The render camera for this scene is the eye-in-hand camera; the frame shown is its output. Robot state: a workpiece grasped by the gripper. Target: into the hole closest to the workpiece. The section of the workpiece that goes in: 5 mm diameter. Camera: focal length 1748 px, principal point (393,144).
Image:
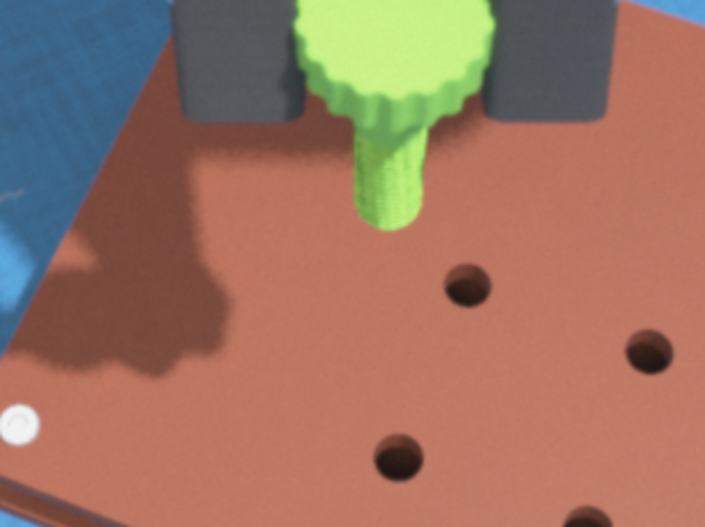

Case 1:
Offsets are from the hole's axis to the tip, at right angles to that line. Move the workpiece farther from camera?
Yes
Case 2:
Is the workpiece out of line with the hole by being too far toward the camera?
Yes
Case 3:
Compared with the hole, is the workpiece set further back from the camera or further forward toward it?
Further forward
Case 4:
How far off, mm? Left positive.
2 mm
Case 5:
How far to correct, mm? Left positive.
-2 mm
